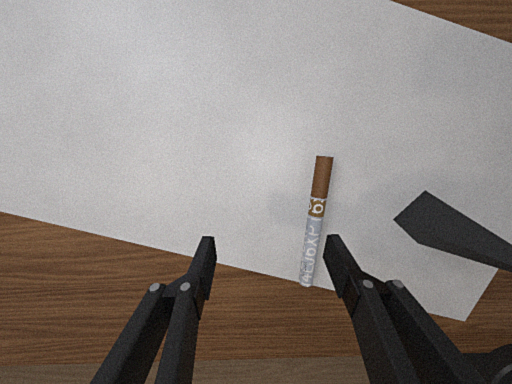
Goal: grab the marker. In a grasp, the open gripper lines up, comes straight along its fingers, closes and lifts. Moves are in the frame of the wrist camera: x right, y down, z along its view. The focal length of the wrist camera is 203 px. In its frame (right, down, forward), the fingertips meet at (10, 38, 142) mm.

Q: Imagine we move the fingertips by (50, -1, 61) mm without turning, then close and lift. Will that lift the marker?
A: No

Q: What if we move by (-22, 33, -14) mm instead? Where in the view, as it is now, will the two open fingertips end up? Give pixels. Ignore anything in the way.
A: (176, 305) and (297, 303)

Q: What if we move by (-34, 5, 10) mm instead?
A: (172, 250) and (274, 248)

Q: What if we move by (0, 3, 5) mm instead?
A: (217, 248) and (322, 247)

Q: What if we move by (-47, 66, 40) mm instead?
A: (172, 308) and (257, 306)
